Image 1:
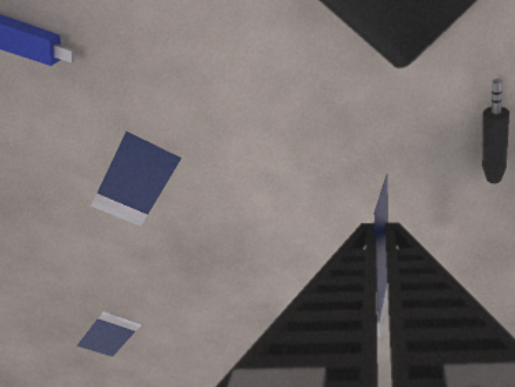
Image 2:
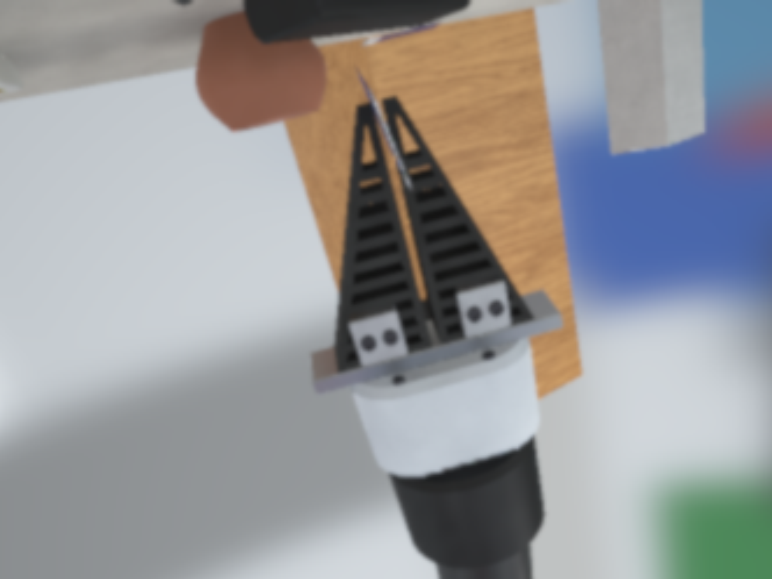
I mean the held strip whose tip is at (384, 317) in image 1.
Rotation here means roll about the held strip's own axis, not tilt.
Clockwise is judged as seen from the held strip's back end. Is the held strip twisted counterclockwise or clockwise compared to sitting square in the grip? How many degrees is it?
11 degrees clockwise

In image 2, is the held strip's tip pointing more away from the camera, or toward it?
Toward

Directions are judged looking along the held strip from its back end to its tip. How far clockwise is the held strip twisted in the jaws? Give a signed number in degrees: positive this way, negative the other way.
11

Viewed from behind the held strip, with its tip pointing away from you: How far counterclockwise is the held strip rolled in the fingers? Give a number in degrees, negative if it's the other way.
-11
